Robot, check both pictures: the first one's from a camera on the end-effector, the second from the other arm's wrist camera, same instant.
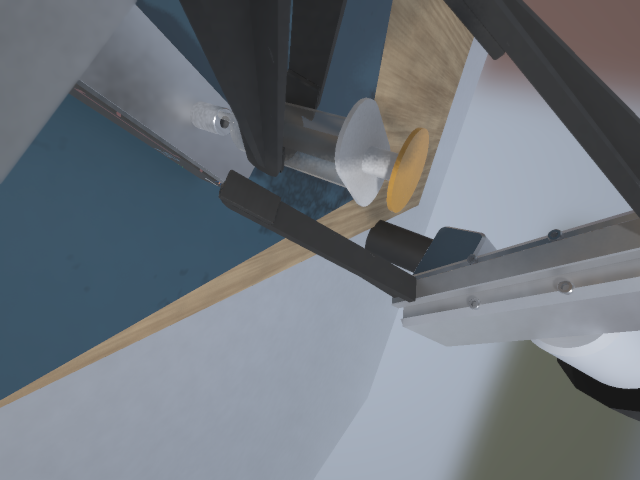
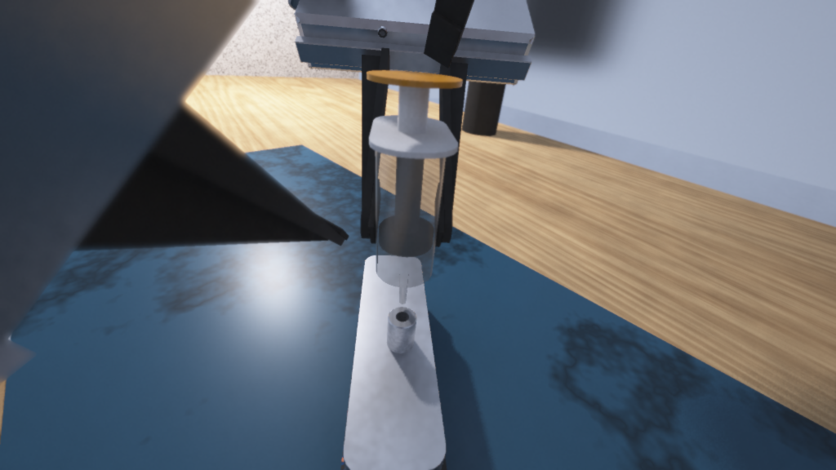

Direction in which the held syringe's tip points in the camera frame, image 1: [-0.82, -0.37, 0.43]
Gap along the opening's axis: 3 mm
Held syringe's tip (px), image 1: [220, 114]
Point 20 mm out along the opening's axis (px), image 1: [258, 132]
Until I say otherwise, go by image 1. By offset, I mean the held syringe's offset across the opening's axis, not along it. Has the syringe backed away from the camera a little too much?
No
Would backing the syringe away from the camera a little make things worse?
No
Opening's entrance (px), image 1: [224, 122]
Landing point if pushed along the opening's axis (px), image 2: [402, 306]
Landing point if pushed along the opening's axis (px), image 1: [216, 113]
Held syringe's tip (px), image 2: [402, 301]
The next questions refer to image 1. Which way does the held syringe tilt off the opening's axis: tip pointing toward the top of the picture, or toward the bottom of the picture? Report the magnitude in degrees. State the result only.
Up, 1 degree
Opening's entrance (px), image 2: [402, 316]
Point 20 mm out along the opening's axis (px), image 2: [405, 279]
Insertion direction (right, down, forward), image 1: [-0.83, -0.36, 0.43]
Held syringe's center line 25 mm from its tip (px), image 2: [405, 254]
